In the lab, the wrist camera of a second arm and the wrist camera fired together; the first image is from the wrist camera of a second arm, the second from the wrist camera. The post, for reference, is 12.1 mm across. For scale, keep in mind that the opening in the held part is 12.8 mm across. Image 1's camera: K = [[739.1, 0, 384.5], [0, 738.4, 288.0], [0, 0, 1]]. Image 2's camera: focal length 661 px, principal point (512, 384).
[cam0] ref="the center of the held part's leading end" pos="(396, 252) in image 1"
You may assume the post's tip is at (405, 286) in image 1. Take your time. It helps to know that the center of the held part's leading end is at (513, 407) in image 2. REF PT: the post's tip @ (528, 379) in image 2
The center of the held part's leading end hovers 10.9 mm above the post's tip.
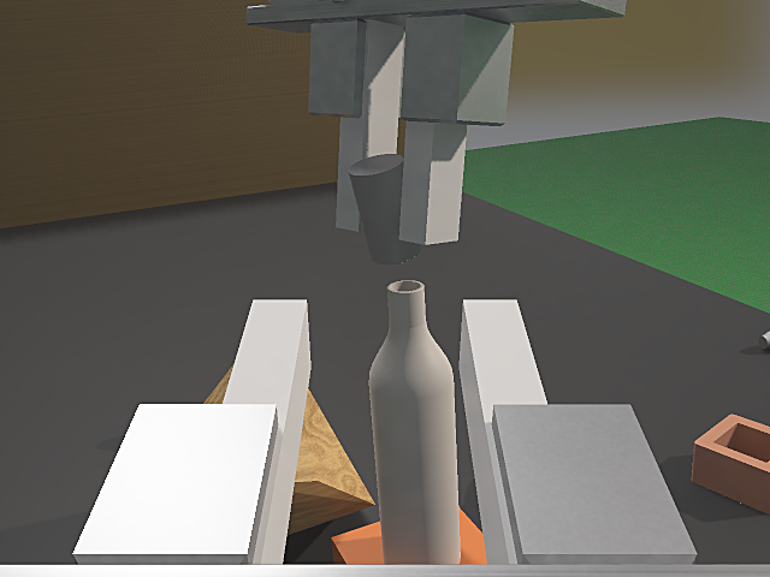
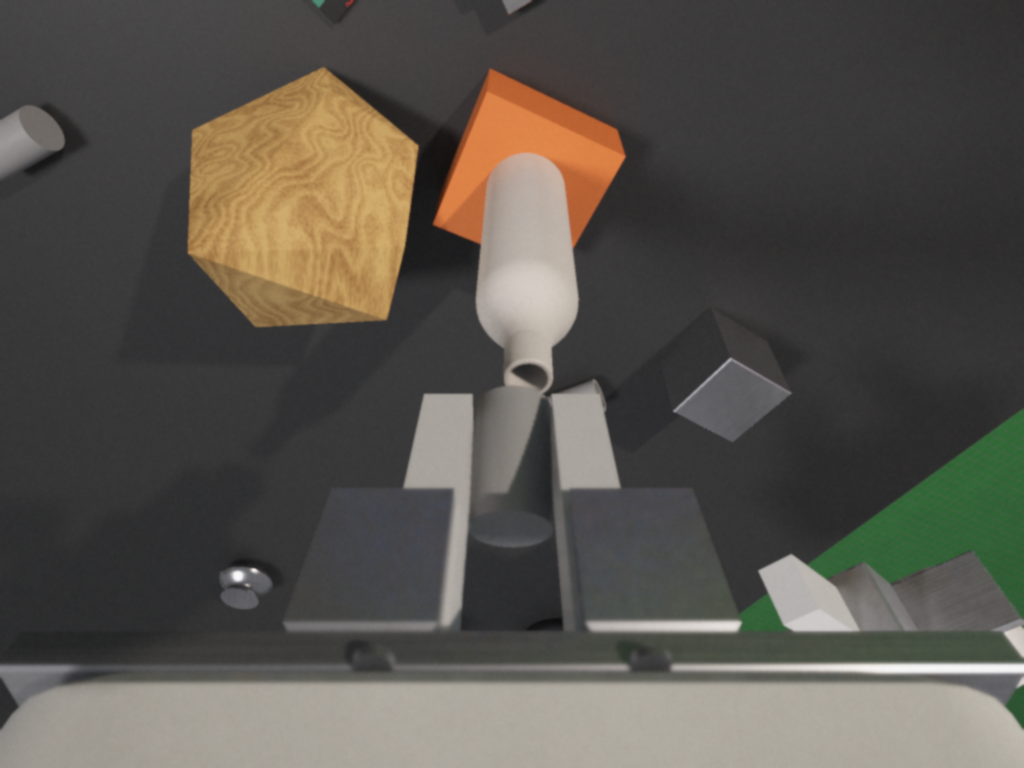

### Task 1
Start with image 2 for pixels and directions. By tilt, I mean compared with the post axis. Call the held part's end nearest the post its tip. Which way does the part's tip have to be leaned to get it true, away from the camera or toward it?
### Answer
Away
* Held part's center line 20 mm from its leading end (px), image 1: (383, 195)
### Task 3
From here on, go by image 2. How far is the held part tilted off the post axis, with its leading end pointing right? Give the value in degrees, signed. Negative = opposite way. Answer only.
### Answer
+1
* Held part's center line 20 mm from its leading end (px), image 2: (511, 484)
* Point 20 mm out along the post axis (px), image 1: (401, 226)
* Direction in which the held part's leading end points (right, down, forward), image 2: [0.02, -0.79, 0.61]
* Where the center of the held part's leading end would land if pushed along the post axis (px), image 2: (513, 377)
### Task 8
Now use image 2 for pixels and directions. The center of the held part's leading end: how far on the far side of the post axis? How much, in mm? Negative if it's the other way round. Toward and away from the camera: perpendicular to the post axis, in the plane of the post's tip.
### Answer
-0.6
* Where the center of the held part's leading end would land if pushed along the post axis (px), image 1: (398, 284)
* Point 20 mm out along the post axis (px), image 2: (528, 437)
